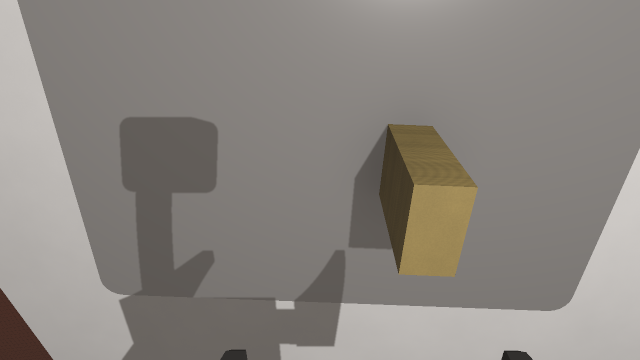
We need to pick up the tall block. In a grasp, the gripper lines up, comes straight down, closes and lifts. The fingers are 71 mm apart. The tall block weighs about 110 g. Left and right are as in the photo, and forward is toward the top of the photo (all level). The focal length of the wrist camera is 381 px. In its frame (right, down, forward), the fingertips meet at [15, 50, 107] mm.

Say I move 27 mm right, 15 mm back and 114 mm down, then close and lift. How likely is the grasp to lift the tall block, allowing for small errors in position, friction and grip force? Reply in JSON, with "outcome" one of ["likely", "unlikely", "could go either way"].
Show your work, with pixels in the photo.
Open fingertips: [334, 201] and [460, 201]
Their height above the table: 47 mm
Way in: clear.
The fingers overlap it by 35 mm from their tips.
Width at the pads: 33 mm
Once gripped, the pads press on it head-on.
Weight: about 110 g
Center of mass: [417, 191], 3 mm horizontally from the middle of where it's gripped
The pads can hold that.
Answer: {"outcome": "likely"}

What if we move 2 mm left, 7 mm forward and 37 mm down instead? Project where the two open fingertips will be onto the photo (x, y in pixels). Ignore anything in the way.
[260, 255] and [459, 254]

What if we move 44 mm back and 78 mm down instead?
[282, 283] and [421, 283]

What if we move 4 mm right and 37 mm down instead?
[277, 270] and [471, 270]
